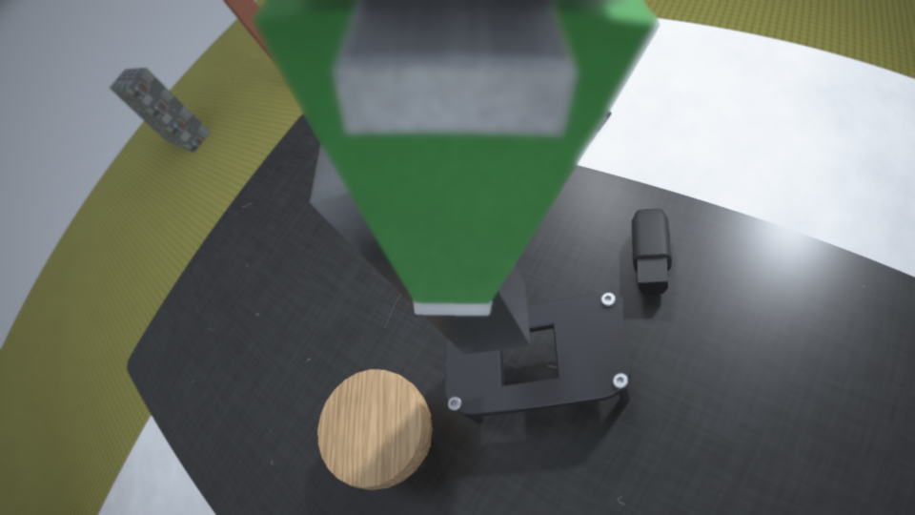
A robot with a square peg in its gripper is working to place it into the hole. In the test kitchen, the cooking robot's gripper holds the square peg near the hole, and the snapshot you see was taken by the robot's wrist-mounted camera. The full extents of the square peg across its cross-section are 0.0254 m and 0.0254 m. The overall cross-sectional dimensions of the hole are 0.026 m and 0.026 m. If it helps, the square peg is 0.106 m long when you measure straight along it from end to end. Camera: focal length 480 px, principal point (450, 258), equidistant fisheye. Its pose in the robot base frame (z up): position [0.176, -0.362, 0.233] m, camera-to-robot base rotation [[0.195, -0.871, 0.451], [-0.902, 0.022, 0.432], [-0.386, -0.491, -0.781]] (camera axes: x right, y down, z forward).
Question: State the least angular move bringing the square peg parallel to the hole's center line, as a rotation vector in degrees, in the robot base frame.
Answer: [-5, 2, 0]

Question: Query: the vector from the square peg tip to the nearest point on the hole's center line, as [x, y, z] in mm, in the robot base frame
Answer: [-0.5, -2.2, 0.0]

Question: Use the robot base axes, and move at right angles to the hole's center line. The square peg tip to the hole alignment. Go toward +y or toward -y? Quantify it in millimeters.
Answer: 2.2 mm -y

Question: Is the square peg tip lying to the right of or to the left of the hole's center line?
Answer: Left

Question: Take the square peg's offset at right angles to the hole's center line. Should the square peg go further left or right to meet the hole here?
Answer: right

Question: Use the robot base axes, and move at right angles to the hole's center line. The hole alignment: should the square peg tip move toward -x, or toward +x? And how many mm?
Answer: 0.5 mm -x
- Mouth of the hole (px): (527, 354)
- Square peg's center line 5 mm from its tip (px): (492, 315)
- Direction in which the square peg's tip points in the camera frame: [0.32, 0.46, 0.83]
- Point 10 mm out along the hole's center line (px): (521, 347)
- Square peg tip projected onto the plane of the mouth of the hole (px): (522, 353)
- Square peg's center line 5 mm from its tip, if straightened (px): (491, 314)
